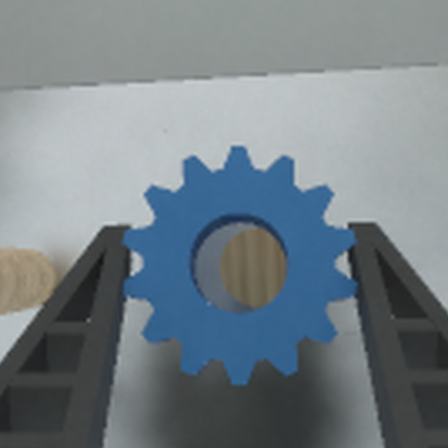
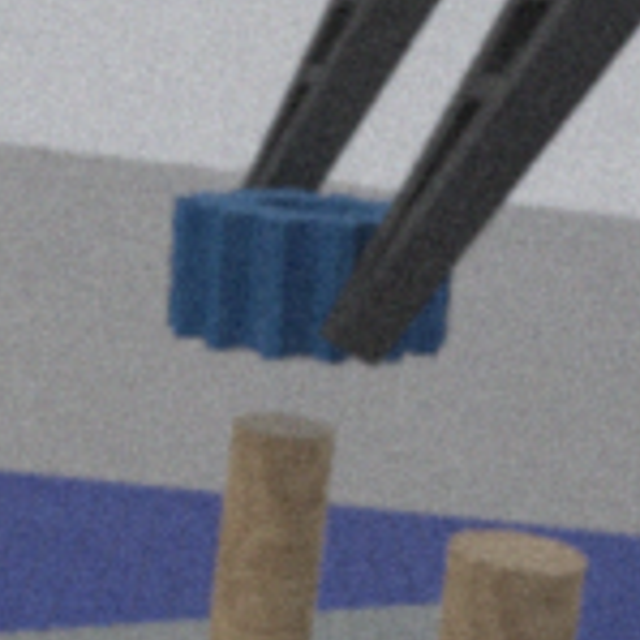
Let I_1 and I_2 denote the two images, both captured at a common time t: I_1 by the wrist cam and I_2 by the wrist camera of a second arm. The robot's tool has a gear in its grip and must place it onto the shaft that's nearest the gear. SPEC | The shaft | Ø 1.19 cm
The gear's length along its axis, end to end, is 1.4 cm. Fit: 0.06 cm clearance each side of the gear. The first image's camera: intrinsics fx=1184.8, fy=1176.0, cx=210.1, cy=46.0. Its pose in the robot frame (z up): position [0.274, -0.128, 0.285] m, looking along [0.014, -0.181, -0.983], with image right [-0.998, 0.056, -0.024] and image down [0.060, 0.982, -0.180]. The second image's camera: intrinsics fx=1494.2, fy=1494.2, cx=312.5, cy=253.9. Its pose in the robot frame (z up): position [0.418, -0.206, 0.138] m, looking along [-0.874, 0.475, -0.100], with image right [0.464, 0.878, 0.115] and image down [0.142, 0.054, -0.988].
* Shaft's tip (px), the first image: (258, 267)
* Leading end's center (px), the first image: (240, 268)
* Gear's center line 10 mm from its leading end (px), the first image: (239, 264)
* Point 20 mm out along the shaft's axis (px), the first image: (261, 268)
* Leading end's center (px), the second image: (306, 334)
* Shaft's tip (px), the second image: (284, 424)
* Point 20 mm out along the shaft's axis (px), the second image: (304, 250)
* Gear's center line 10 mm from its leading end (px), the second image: (312, 245)
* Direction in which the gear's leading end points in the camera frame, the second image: [-0.07, 0.99, 0.14]
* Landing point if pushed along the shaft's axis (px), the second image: (295, 430)
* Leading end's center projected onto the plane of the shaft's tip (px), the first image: (240, 268)
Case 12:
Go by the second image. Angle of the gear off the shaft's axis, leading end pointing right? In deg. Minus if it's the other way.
3
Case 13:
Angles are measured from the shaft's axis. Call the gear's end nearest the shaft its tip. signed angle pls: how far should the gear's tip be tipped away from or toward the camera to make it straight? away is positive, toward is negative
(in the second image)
-2°
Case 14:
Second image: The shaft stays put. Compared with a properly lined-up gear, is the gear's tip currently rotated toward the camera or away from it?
The tip is rotated 2° away from the camera.
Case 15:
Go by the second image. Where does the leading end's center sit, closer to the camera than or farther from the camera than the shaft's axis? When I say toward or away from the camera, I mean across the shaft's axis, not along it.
Closer
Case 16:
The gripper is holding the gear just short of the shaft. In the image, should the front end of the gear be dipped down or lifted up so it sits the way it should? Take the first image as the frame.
up
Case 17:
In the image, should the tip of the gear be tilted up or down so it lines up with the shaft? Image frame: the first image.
up
